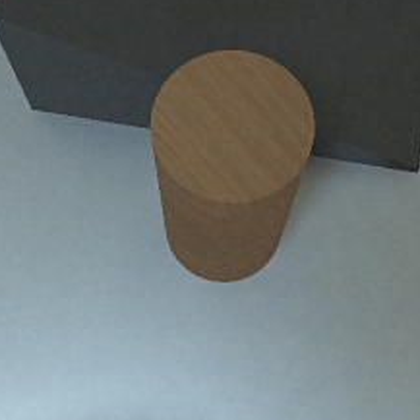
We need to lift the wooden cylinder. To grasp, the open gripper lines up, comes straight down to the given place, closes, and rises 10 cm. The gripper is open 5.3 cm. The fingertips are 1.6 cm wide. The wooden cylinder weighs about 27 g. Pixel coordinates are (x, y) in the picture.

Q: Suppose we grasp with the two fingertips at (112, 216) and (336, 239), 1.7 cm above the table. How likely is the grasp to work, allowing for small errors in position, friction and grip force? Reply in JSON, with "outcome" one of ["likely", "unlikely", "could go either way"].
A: {"outcome": "likely"}
